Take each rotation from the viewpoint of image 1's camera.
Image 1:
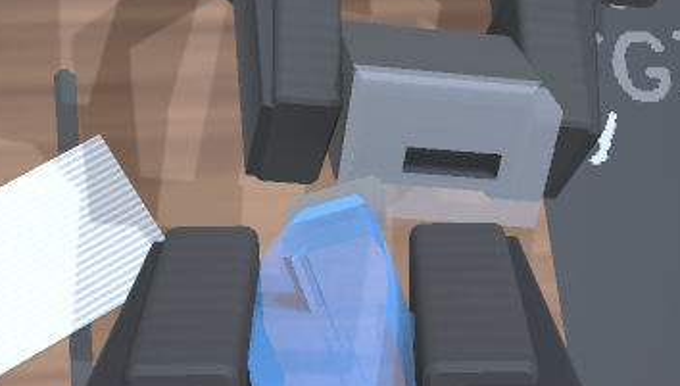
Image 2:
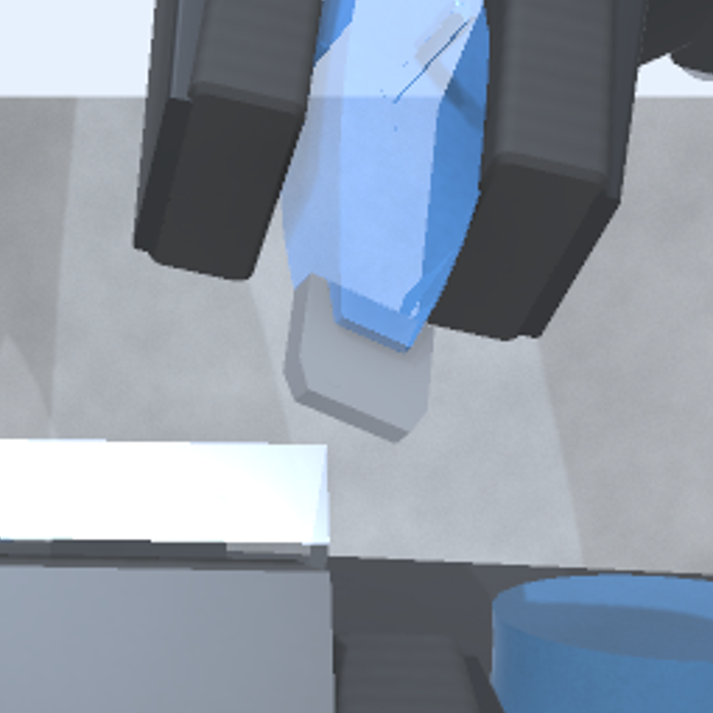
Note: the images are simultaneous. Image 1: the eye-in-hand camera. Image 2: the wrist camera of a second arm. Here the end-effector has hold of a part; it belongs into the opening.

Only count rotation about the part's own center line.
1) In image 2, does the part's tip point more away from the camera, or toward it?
Toward

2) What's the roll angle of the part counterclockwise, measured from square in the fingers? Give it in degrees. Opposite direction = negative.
+17
